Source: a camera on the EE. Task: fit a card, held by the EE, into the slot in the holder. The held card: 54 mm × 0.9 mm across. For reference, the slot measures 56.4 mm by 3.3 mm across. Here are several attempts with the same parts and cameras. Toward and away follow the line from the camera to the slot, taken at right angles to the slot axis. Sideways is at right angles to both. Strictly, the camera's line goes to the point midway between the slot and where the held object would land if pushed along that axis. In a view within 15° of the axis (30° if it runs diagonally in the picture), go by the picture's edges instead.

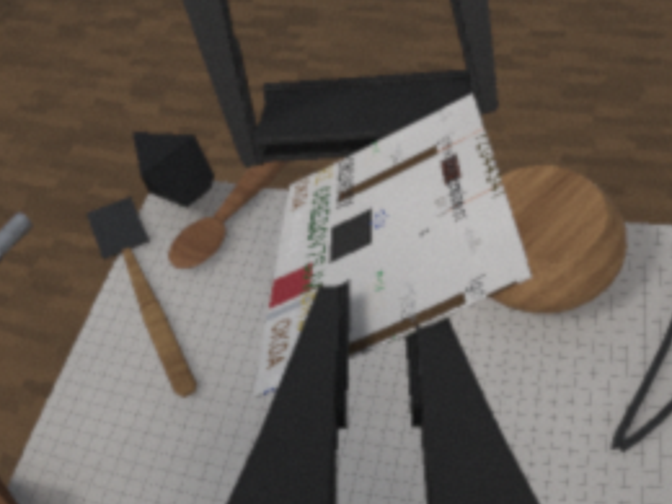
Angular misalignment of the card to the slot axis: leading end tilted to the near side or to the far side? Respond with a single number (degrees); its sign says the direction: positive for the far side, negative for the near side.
0.0
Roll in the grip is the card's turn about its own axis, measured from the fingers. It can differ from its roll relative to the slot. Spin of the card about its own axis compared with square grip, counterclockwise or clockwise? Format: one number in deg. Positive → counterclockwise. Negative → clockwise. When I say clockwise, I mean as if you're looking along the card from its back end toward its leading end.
27.9
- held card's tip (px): [380, 142]
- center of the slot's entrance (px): [368, 144]
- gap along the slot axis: 2.4 mm

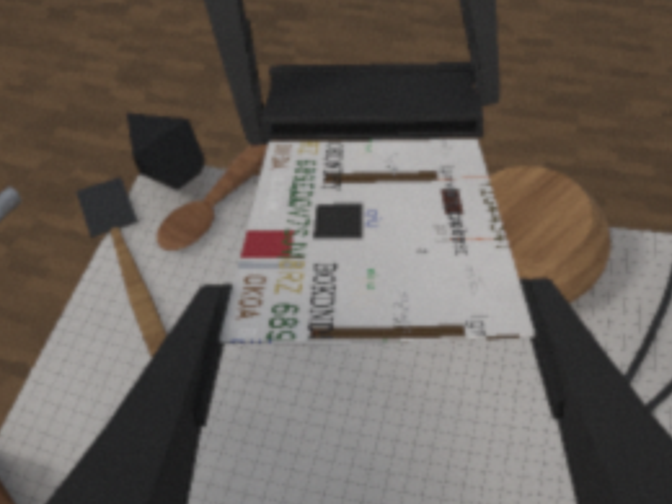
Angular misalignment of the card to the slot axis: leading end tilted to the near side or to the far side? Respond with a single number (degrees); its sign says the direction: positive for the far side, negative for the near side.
0.0
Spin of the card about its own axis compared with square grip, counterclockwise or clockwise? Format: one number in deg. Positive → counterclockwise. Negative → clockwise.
0.0
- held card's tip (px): [372, 142]
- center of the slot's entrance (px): [372, 129]
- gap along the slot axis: 9.1 mm

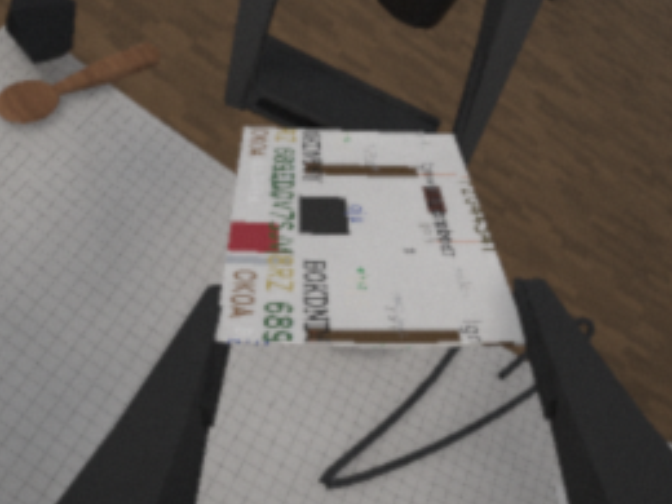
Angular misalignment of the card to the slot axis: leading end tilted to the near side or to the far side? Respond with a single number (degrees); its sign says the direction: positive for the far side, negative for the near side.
0.0
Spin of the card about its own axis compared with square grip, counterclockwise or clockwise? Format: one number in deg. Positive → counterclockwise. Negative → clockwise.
-4.9
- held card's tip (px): [349, 132]
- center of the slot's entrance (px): [351, 146]
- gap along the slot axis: 7.1 mm

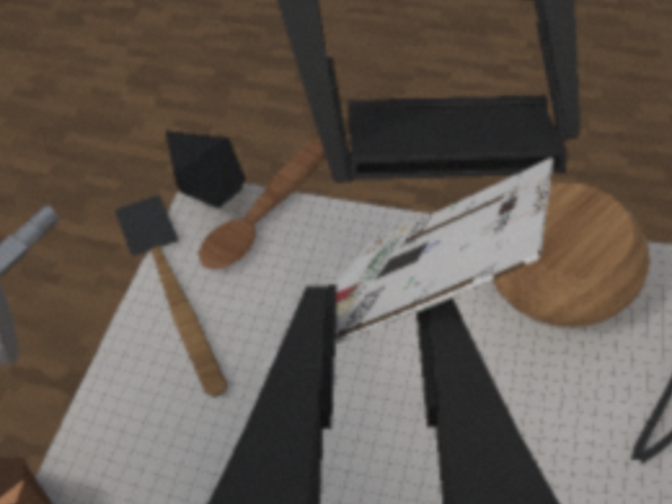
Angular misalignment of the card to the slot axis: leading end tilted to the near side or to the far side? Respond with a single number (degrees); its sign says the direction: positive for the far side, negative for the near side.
16.7
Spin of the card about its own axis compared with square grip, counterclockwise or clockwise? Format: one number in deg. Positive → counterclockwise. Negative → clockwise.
26.3
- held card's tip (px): [459, 203]
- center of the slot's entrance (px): [460, 166]
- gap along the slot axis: 12.2 mm

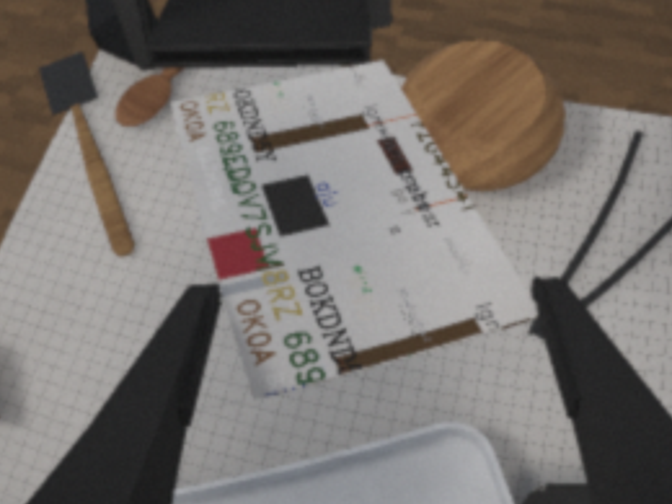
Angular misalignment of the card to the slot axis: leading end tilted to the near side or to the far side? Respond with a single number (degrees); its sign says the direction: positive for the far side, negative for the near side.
-0.5
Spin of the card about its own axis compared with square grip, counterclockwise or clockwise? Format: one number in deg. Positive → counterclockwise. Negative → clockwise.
-0.8
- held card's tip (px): [279, 82]
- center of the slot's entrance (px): [256, 56]
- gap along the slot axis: 15.8 mm

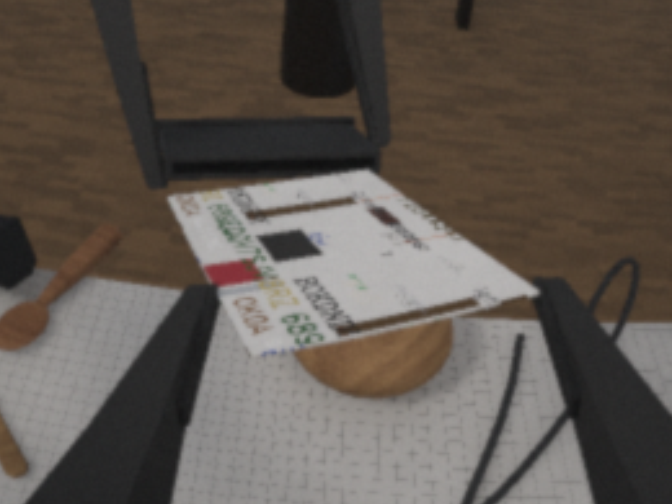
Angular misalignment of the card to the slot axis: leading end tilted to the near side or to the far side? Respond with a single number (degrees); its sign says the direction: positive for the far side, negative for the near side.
-3.5
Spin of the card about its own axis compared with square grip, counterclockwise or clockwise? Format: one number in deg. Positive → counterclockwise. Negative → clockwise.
0.9
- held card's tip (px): [270, 184]
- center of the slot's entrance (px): [275, 166]
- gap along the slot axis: 13.3 mm

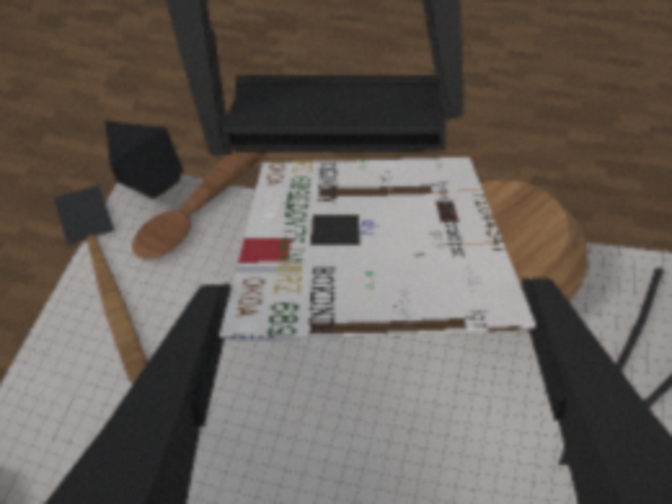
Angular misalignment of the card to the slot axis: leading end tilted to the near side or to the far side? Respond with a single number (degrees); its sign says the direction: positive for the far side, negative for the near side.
3.8
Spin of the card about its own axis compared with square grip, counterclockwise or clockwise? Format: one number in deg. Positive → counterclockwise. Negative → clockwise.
0.1
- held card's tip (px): [366, 161]
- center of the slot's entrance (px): [333, 141]
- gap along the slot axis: 6.7 mm

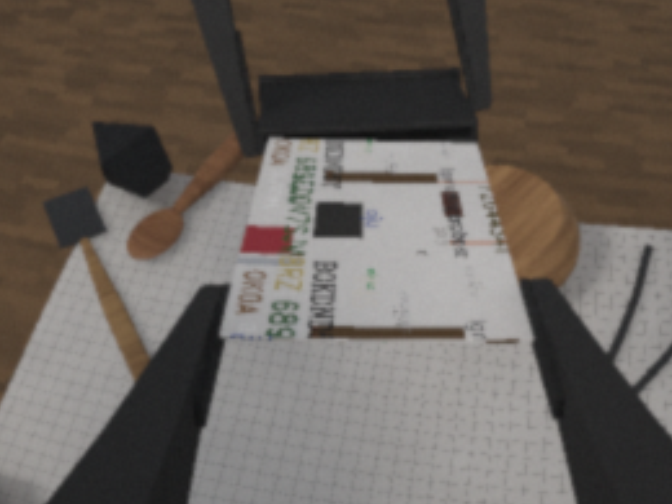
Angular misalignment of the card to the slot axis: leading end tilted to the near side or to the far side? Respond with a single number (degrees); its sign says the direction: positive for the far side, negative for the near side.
0.9
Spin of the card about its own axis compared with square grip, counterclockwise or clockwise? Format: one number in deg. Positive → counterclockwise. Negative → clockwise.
-2.5
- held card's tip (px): [373, 142]
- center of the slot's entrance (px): [369, 137]
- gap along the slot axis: 9.9 mm
